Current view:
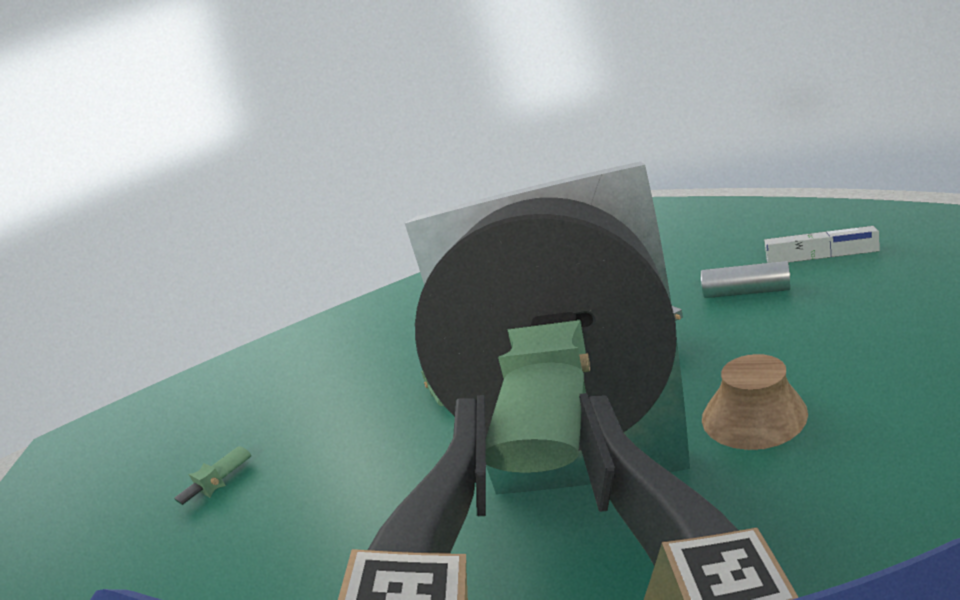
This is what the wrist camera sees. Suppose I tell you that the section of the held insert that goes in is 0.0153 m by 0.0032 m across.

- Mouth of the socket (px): (568, 324)
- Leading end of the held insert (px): (553, 318)
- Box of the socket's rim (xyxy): [543, 313, 593, 334]
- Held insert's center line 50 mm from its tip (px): (538, 405)
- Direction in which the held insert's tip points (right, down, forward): [0.21, -0.41, 0.89]
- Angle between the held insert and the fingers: 13 degrees
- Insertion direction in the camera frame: [0.20, -0.35, 0.92]
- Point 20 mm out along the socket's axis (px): (565, 349)
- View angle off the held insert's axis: 27 degrees
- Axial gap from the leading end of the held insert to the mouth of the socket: 1 mm
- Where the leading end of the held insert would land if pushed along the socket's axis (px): (554, 317)

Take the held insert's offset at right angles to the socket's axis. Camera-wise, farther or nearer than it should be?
Nearer

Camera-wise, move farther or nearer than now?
Farther

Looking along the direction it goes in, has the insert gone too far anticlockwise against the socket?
No

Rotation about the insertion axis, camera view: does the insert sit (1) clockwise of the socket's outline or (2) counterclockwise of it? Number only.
1

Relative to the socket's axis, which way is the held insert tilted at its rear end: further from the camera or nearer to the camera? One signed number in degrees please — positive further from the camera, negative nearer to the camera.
4

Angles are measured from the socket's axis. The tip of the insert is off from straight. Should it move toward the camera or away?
away

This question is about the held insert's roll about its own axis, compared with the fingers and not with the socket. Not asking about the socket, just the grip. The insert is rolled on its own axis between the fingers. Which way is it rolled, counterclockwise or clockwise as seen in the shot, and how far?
Counterclockwise, 14°

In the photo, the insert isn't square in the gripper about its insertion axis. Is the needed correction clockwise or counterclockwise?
Clockwise
